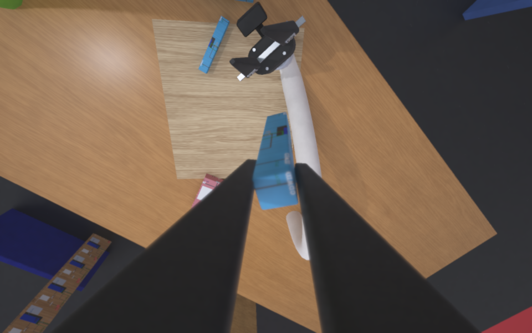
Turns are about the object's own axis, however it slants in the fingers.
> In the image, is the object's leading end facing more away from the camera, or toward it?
away

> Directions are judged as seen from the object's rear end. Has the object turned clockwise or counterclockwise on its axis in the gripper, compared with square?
counterclockwise

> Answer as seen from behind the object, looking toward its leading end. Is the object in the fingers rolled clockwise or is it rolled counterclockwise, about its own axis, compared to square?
counterclockwise

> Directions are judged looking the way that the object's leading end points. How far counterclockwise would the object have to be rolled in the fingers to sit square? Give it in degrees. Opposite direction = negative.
-18

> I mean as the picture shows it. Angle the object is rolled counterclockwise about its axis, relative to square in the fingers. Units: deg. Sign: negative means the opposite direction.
18
